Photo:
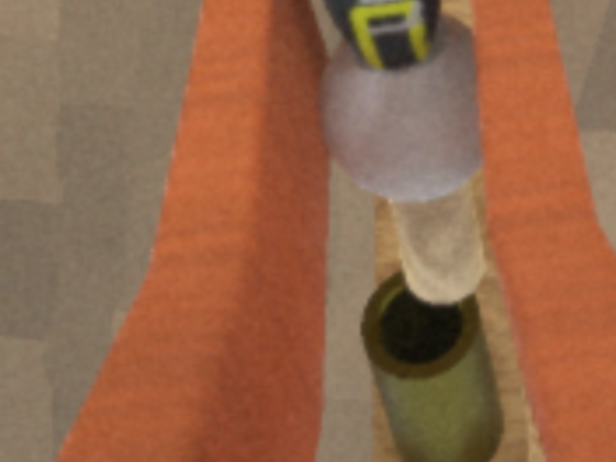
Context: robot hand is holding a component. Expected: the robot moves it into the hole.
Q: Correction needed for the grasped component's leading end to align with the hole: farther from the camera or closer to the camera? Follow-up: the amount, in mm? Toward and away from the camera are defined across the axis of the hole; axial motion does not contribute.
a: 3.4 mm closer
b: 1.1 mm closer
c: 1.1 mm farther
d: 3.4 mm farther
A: d

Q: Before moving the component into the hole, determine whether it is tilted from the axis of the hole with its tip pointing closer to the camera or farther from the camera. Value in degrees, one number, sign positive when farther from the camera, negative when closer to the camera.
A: -7

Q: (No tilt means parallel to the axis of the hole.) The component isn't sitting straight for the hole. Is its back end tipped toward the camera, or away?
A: Away

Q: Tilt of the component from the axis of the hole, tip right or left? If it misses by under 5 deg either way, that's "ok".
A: ok

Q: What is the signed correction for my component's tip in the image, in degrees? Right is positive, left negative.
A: 2°
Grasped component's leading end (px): (445, 270)
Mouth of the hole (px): (420, 320)
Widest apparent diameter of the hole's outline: 86 px
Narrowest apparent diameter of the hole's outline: 76 px
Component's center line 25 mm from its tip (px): (399, 43)
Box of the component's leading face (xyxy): [406, 237, 484, 305]
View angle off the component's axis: 41 deg
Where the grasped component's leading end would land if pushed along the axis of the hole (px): (463, 343)
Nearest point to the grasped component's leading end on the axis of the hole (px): (400, 248)
